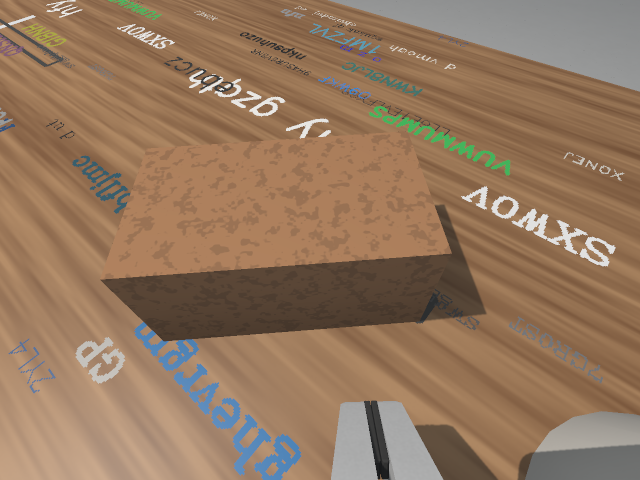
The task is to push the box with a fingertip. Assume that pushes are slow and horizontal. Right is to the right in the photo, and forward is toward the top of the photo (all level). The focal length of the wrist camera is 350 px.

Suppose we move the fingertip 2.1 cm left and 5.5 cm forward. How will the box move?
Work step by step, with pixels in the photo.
The push goes from (370, 408) to (295, 233).
In the photo, it goes mostly up.
The center of mass is at (285, 236). Projected to the push's height, it's at (280, 208).
The push's line passes through the center of mass.
Pushing up, through the center of mass, slides it with almost no turn.
Answer: It slides along with almost no turn.

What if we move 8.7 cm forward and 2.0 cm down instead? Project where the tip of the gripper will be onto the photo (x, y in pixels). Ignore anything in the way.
(349, 203)

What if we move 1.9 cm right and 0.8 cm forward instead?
(439, 372)
